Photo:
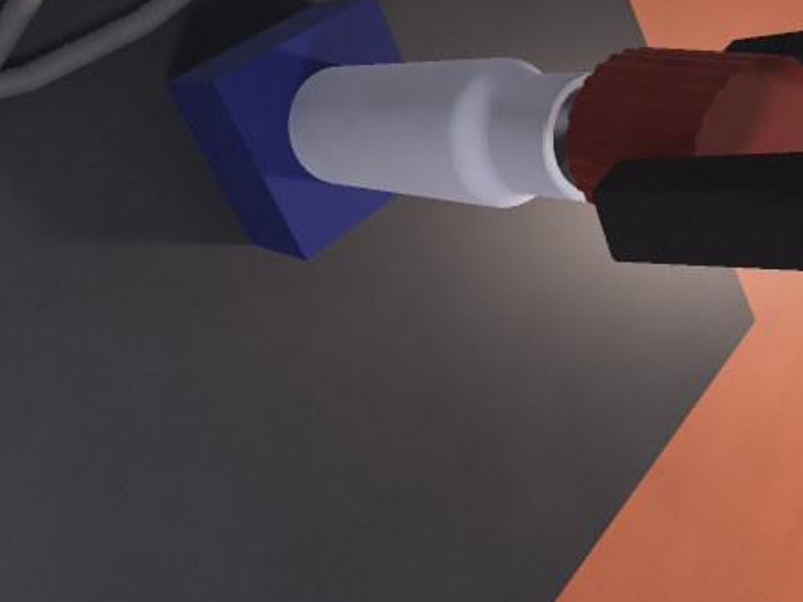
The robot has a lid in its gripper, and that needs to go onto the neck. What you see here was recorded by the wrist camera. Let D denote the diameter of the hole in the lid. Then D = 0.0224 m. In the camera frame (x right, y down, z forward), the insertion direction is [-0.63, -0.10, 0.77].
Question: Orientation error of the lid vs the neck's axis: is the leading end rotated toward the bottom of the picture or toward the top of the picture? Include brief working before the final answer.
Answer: Leading end at (634, 133)
20 mm back along its center line: (729, 151)
If it were straight, that would be at (747, 137)
The difference has a component of 14.3 px toward the bottom of the picture
At about 7.27 px/mm, that's 14.3 / 7.27 = 2.0 mm
Its tail end leans asin(2.0 / 20) = 6° that way, so its leading end points toward the top of the picture
Answer: up
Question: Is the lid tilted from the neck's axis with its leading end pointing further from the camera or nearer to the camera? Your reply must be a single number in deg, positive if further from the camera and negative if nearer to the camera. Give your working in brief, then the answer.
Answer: If it were straight, the lid would be seen about 51° from end-on
It's seen about 41° from end-on
Its tail end leans 51 - 41 = 10° nearer to the camera, so its leading end points further from the camera
Answer: 10
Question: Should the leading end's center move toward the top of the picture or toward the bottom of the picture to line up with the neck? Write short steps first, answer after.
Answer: Leading end at (634, 133), neck at (590, 137)
Gap along the axis ≈ 9.6 mm
Pushed straight on, it lands at (589, 131)
Its miss has a component of 5.7 px toward the top of the picture
Scale that way ≈ 6.05 px/mm
Offset = 5.7 / 6.05 = 0.9 mm
Answer: down
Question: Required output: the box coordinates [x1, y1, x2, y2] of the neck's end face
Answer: [546, 74, 630, 198]
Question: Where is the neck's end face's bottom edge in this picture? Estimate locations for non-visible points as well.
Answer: (587, 198)
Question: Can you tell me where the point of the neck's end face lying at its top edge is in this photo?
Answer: (594, 74)
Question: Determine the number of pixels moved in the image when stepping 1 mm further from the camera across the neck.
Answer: 4.1
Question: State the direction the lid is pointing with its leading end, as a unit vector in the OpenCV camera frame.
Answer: [-0.48, -0.20, 0.86]
